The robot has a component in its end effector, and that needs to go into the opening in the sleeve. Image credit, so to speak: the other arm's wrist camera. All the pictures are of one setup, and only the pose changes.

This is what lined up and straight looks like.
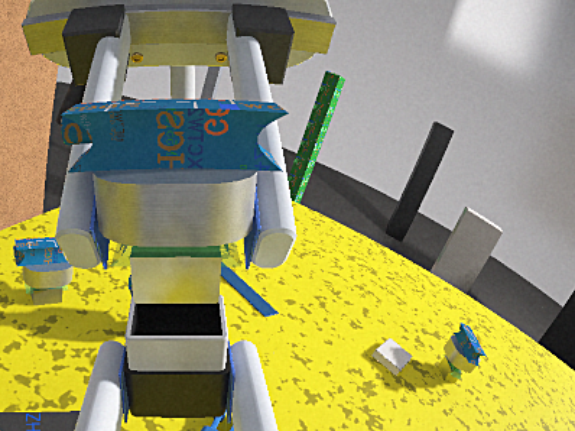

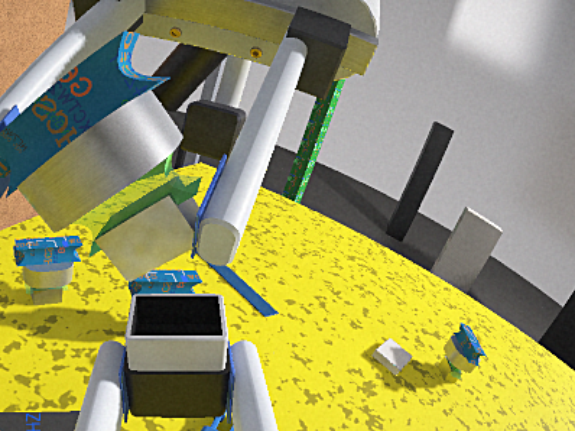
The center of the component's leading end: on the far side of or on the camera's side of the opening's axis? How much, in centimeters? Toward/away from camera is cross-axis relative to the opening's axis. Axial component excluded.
Far side, 0.01 cm
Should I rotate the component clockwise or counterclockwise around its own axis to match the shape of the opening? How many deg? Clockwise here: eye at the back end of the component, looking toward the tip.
Counterclockwise, 6°
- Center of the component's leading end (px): (168, 250)
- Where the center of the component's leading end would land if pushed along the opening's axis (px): (170, 314)

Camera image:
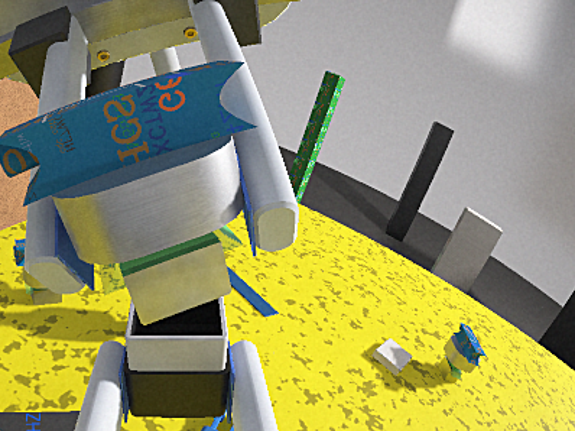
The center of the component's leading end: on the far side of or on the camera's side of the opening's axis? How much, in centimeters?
Camera's side, 1.05 cm
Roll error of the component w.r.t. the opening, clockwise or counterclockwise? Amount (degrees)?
Counterclockwise, 15°
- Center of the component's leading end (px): (179, 292)
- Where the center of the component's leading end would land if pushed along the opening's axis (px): (179, 340)

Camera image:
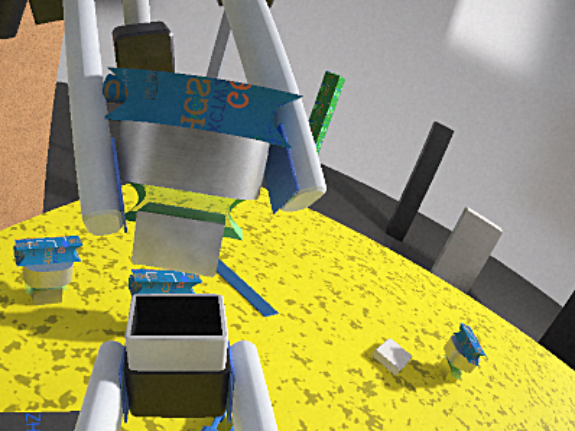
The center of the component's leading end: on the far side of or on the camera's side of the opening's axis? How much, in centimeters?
Far side, 0.40 cm
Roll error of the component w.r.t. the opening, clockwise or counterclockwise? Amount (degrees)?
Clockwise, 8°
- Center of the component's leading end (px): (176, 262)
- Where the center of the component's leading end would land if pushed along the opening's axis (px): (176, 305)
